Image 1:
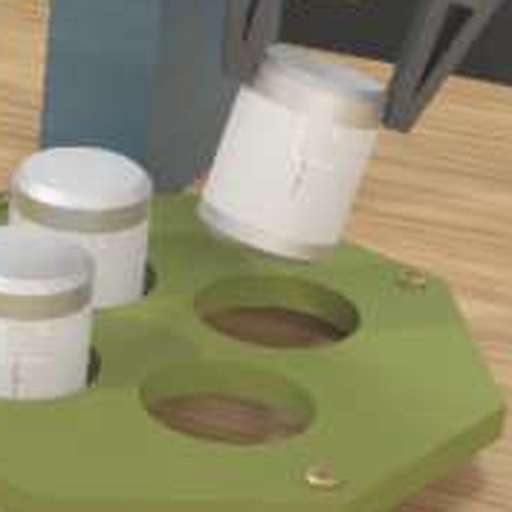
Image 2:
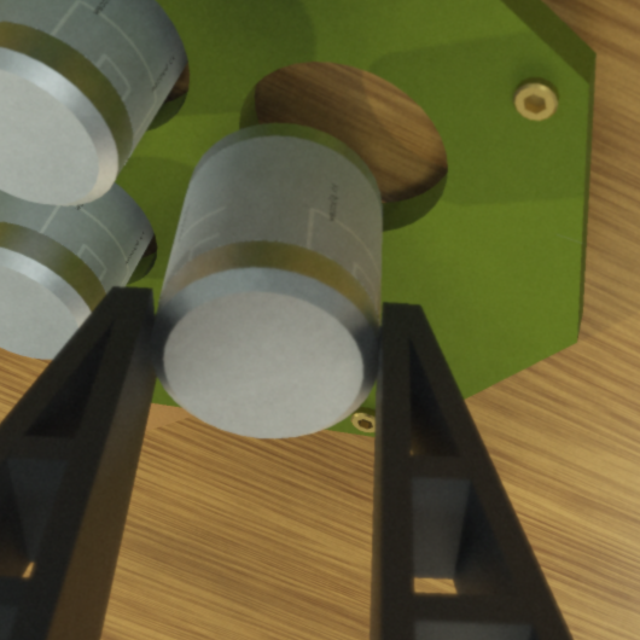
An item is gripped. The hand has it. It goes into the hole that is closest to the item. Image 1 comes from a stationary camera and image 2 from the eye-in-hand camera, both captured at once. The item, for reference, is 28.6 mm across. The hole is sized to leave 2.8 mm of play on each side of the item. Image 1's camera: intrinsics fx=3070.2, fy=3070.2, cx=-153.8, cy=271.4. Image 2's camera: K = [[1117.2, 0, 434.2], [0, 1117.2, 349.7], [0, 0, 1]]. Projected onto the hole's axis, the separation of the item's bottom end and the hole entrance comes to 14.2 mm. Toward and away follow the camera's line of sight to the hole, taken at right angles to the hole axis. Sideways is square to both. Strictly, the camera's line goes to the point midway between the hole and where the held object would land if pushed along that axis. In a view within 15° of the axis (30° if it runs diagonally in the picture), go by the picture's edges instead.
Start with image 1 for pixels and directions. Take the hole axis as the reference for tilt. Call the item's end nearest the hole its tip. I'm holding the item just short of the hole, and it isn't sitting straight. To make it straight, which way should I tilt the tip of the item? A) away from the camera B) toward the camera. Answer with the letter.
A

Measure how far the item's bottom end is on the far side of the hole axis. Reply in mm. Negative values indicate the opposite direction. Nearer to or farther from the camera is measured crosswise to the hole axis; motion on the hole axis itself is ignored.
1.1

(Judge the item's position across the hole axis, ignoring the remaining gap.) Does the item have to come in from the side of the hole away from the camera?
Yes

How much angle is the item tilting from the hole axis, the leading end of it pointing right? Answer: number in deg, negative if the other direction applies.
-13
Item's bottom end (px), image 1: [261, 242]
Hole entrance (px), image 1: [276, 310]
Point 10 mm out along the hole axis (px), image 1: [281, 266]
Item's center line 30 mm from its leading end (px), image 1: [311, 104]
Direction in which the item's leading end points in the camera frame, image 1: [-0.30, 0.92, 0.27]
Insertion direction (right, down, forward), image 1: [-0.05, 0.90, 0.43]
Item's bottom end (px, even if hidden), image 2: [286, 200]
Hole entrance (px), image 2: [342, 153]
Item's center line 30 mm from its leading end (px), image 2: [269, 330]
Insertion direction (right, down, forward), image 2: [0.23, -0.75, 0.62]
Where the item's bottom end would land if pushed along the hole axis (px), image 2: [314, 140]
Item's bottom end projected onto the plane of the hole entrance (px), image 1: [253, 305]

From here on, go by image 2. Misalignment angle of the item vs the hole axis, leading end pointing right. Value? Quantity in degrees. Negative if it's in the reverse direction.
-10

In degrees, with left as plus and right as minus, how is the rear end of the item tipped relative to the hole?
-10°
